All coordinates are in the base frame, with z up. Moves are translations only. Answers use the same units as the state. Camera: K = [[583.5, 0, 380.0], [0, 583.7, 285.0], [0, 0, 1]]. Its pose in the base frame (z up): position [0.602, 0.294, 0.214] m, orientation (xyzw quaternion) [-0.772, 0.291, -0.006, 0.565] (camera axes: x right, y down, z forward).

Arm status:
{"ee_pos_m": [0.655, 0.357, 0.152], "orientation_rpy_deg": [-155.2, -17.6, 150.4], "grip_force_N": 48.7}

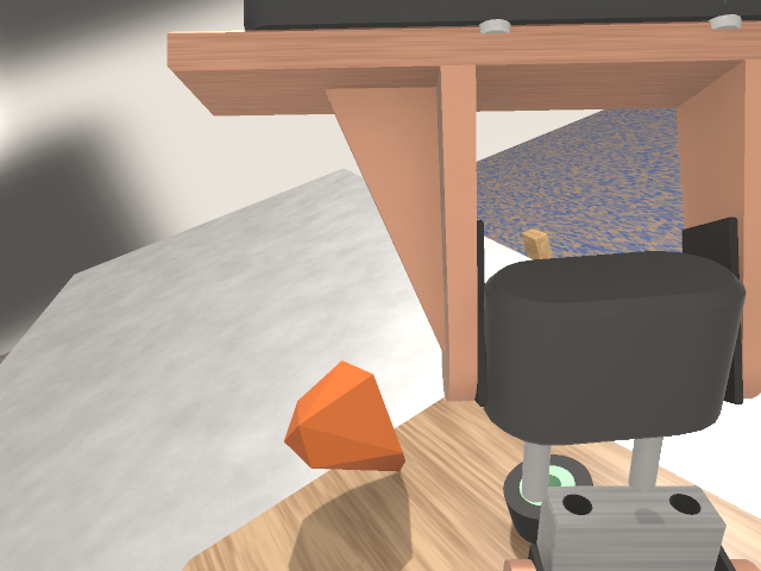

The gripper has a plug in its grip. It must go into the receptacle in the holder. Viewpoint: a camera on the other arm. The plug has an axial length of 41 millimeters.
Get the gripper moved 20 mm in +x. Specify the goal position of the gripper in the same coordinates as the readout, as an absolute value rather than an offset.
[0.675, 0.357, 0.152]
